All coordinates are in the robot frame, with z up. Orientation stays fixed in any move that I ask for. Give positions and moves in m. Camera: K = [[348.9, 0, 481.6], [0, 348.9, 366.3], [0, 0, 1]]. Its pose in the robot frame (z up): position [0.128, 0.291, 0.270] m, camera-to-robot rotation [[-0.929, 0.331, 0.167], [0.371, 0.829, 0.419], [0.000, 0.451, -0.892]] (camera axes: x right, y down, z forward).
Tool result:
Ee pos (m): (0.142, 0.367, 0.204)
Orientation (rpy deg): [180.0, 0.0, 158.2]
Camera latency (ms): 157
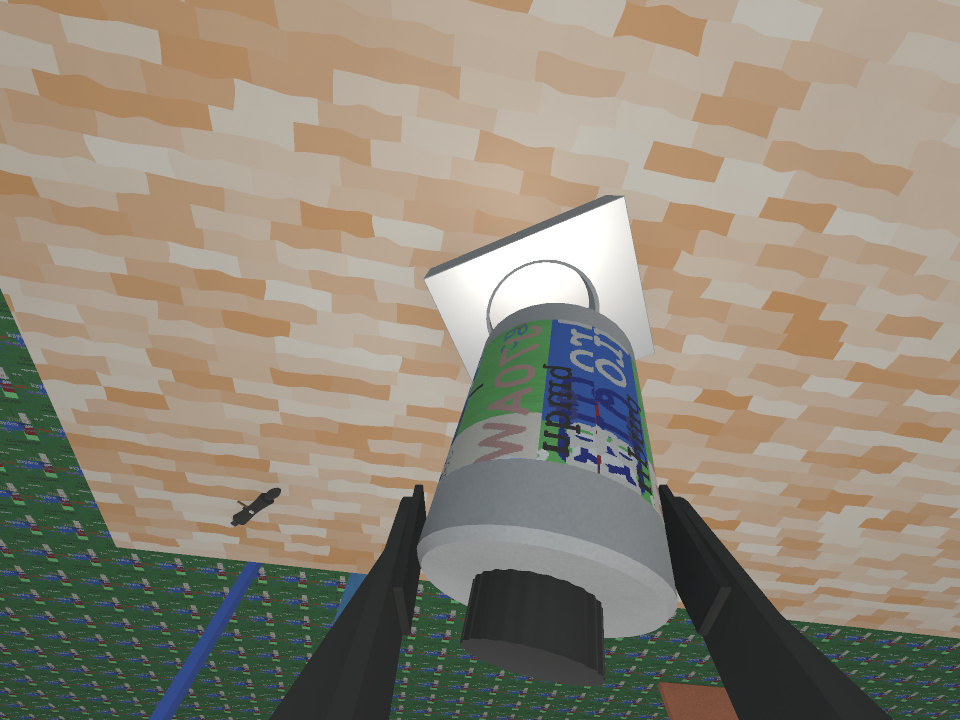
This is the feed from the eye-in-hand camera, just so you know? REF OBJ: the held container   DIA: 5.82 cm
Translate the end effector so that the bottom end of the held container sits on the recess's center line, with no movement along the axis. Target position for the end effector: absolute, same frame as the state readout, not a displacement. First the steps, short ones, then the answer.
Now at (0.142, 0.367, 0.204)
Move by (-0.004, 0.009, 0.000)
x: 0.142 - 0.004 = 0.138
y: 0.367 + 0.009 = 0.376
z: 0.204 + 0.000 = 0.204
Final answer: (0.138, 0.376, 0.204)
